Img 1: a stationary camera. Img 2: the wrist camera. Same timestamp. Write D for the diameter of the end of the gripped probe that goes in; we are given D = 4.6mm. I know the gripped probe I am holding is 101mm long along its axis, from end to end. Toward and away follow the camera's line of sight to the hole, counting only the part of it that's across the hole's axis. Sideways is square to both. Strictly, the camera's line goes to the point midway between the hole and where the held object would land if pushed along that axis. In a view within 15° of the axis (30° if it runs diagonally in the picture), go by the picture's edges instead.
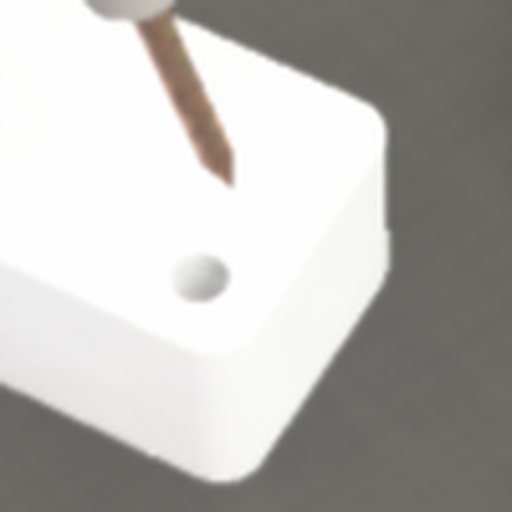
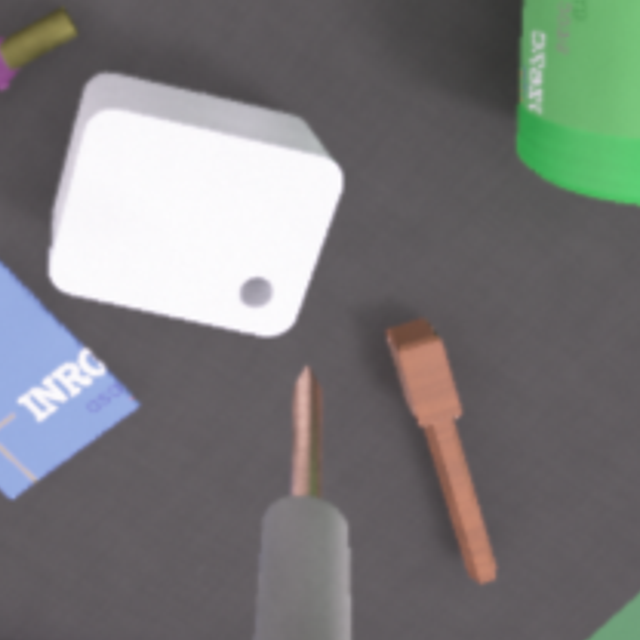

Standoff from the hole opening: 24 mm
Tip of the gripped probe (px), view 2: [308, 367]
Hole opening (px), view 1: [199, 277]
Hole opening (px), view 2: [256, 292]
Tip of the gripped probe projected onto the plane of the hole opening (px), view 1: [238, 306]
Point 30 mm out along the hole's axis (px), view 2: [286, 373]
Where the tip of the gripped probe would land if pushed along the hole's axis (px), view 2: [282, 304]
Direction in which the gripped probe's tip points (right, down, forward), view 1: [0.25, 0.59, 0.77]
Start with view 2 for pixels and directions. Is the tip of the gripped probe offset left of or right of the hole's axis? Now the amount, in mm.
Right, 4 mm
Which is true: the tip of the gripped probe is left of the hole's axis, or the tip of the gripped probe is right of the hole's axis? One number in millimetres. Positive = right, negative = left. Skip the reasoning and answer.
4
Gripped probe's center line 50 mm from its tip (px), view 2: [303, 582]
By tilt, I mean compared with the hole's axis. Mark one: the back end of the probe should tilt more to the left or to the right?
right
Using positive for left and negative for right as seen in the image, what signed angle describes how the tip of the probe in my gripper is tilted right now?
-13.5°
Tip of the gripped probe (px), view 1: [231, 188]
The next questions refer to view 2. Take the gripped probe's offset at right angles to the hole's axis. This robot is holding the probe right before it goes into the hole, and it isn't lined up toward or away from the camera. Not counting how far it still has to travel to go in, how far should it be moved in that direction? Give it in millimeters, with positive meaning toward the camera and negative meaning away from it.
+5 mm
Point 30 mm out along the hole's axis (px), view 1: [190, 126]
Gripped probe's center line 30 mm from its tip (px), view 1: [158, 33]
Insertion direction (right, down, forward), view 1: [0.01, 0.60, 0.80]
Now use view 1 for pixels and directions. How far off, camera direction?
4 mm too close to the camera.
